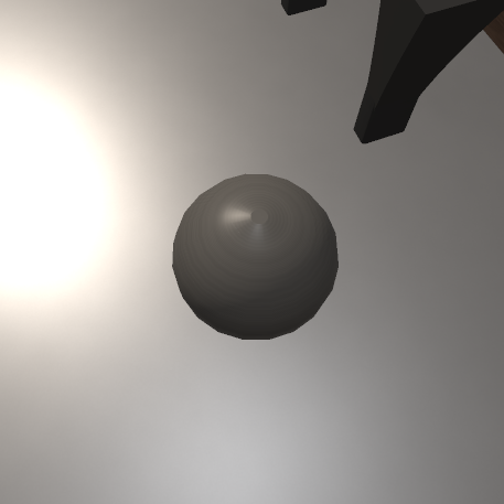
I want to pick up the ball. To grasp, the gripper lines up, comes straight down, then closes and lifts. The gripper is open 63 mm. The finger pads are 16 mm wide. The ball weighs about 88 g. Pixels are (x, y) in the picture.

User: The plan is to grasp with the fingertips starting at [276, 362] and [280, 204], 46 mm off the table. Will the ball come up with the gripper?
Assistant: No
